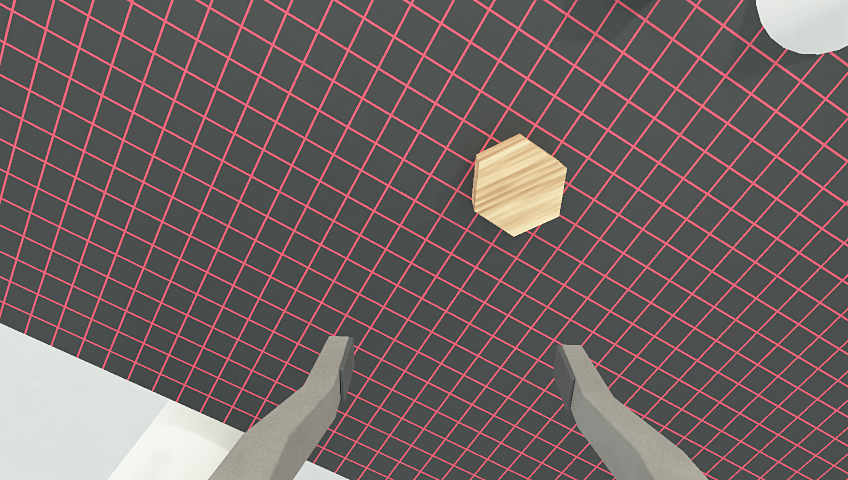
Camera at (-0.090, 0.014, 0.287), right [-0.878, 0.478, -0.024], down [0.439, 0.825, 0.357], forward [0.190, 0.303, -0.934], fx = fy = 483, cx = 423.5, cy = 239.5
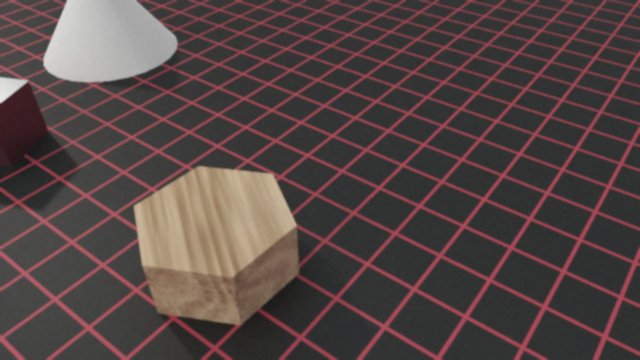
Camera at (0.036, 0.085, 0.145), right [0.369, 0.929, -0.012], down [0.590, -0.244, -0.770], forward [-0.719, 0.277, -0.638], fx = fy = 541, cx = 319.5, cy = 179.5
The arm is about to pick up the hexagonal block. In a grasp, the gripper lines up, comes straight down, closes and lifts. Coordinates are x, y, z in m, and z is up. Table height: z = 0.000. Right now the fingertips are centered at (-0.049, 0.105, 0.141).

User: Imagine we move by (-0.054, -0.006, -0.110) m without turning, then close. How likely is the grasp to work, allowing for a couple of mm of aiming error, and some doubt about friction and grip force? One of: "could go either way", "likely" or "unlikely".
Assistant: unlikely

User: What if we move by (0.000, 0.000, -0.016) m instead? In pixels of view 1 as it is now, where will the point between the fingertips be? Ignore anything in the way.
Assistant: (452, 330)

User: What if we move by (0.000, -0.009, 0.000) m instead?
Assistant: (441, 335)

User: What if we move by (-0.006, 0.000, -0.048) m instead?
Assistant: (462, 288)

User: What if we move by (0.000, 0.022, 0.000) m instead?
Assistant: (482, 401)
